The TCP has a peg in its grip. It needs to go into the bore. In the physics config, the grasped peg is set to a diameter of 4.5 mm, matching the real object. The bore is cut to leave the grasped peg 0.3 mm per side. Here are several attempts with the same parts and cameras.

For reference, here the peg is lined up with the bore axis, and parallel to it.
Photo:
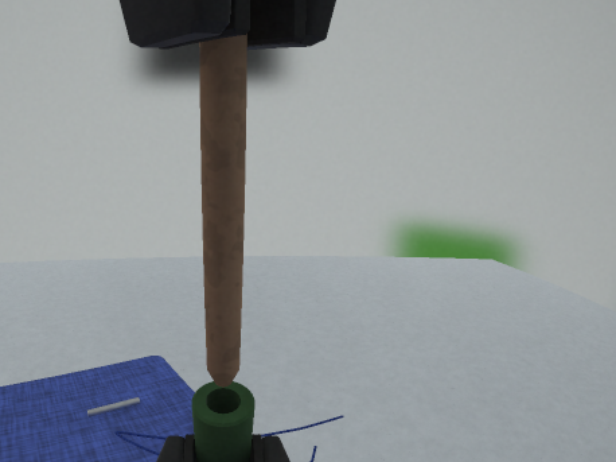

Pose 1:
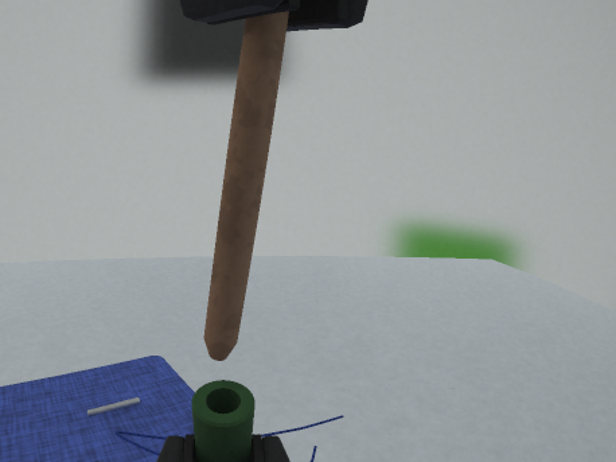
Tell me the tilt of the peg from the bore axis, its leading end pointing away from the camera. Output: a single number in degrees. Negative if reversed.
-5.6

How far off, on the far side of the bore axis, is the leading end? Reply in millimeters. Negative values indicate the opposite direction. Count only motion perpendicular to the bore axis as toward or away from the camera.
1.0

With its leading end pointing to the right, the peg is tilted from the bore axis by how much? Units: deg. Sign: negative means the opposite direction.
-7.3
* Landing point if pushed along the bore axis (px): (218, 395)

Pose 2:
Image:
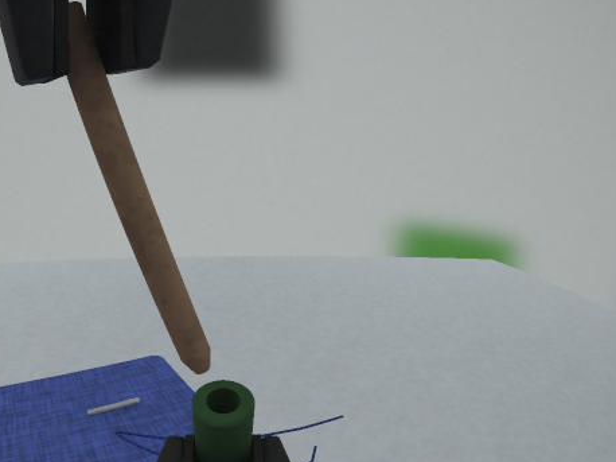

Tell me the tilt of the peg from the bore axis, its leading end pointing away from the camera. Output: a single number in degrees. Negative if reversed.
-8.2

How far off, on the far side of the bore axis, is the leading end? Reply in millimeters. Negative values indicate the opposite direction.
2.0

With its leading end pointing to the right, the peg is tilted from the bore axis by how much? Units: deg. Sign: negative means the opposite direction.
17.7
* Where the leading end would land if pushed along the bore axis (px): (203, 391)

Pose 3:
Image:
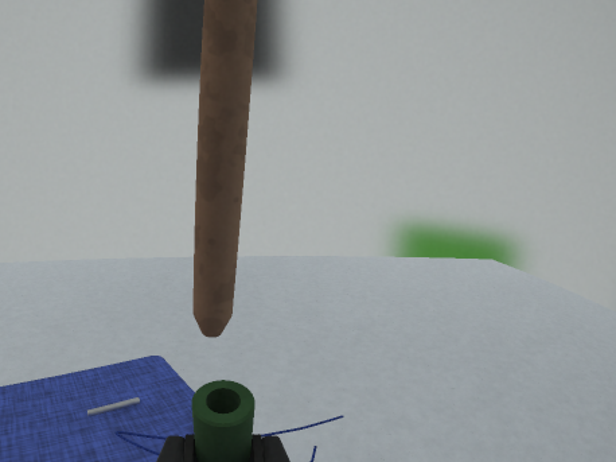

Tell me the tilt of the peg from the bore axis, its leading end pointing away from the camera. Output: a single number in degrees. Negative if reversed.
1.4

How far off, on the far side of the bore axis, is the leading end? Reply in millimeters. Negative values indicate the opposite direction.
-2.5

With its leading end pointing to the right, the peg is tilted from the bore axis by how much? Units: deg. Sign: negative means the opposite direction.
-3.3
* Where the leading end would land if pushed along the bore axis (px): (213, 413)

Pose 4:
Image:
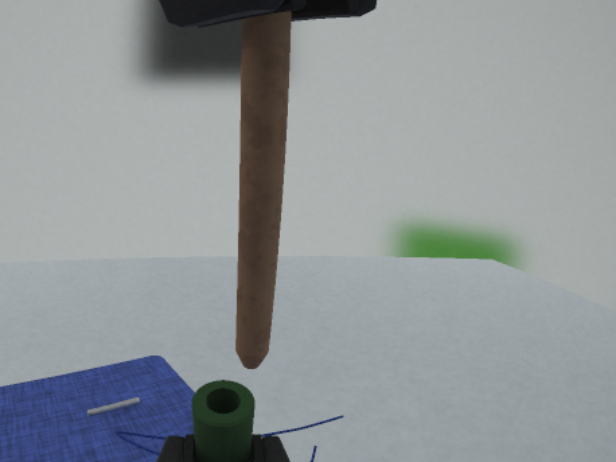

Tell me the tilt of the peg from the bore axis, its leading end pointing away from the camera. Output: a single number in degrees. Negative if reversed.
3.0

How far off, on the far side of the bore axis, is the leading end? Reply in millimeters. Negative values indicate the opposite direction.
1.1

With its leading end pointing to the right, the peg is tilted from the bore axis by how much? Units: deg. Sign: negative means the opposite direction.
-0.2
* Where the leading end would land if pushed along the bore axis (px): (248, 395)
